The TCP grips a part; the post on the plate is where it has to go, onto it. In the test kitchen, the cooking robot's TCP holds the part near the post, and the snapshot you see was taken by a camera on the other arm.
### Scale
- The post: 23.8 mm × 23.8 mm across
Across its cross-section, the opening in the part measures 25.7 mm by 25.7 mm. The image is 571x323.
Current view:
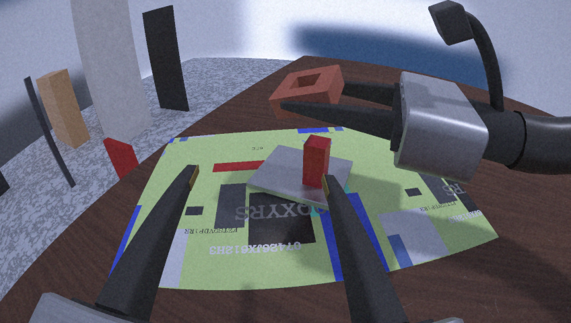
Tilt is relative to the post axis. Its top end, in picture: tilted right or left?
left
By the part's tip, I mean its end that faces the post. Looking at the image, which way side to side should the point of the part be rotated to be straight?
Left
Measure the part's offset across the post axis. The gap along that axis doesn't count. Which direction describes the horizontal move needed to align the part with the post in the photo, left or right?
Right
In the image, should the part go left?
No
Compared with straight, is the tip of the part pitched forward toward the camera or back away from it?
The tip is pitched back away from the camera.
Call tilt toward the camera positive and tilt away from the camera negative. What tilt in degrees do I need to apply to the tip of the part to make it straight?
+6°
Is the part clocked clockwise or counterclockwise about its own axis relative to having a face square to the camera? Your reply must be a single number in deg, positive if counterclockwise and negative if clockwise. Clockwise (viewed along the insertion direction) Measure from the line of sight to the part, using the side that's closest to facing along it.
-25
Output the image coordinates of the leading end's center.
[312, 100]
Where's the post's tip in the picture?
[317, 141]
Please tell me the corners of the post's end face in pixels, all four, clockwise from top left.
[310, 134], [331, 138], [325, 149], [303, 144]
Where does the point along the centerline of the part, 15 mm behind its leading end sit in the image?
[307, 87]
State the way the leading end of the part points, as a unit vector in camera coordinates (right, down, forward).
[0.35, 0.72, 0.60]
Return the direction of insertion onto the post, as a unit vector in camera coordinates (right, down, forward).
[0.02, 0.81, 0.59]
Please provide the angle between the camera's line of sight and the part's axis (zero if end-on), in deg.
64
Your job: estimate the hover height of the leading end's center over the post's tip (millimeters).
46.2
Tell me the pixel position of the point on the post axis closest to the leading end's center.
[319, 101]
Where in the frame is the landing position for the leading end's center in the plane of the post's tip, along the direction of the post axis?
[310, 140]
